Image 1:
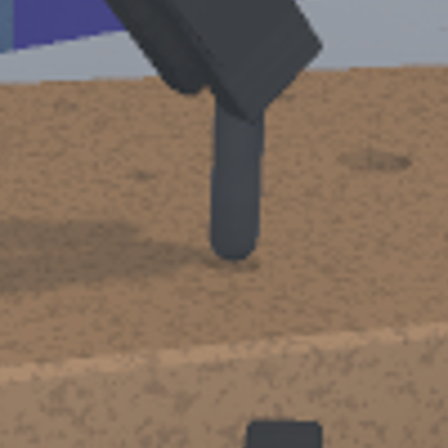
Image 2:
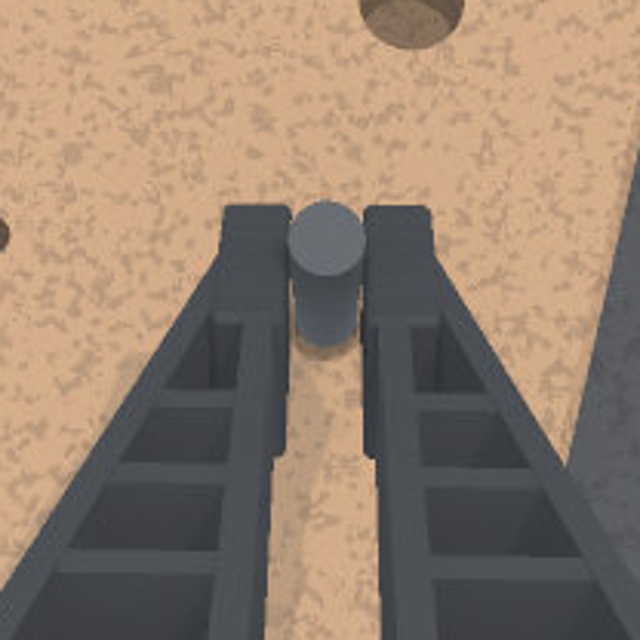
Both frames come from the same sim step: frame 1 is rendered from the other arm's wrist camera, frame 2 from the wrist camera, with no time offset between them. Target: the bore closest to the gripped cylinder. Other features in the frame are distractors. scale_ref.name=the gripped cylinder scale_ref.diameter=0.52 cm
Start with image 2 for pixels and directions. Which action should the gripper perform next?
It's lined up and straight, so push it straight in.
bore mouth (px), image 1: [231, 261]
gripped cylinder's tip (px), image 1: [232, 259]
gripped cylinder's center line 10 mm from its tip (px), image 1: [237, 168]
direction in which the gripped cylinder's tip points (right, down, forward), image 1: [-0.06, 0.91, 0.40]
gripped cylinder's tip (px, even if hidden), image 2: [325, 321]
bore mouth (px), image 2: [325, 323]
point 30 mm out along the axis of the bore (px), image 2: [326, 251]
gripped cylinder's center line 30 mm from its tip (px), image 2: [326, 248]
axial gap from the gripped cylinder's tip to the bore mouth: 0.2 mm
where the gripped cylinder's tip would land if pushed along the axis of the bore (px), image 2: [325, 322]
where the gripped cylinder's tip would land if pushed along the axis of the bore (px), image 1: [232, 261]

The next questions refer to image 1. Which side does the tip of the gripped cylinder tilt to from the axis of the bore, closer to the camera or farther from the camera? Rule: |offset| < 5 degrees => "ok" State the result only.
ok
